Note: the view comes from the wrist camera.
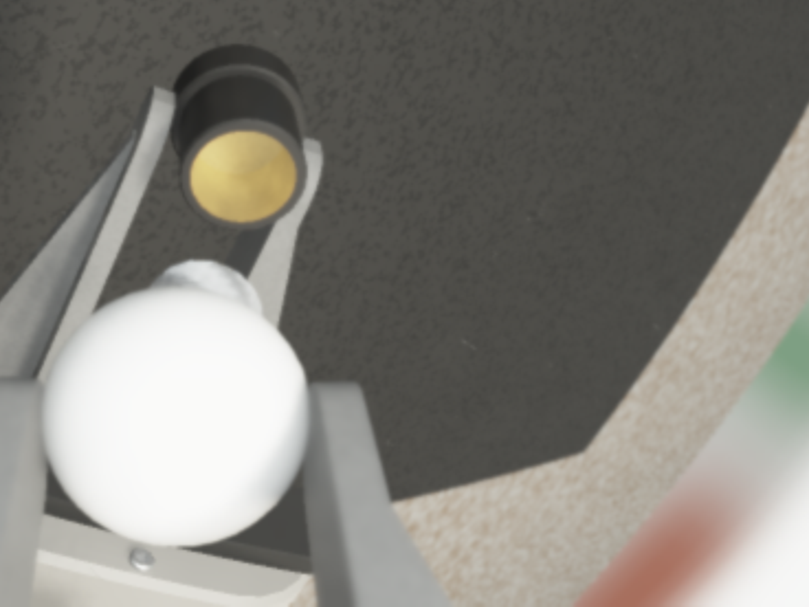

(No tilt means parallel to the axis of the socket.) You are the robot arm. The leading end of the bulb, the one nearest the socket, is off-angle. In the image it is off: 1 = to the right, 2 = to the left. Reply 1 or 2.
1
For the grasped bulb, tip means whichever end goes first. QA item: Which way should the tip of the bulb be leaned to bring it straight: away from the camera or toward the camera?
The tip should be leaned 20° toward the camera.
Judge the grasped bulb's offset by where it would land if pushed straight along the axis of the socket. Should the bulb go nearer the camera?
Yes
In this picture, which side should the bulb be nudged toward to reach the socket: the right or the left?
It should be nudged toward the right.
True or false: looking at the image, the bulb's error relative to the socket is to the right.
False
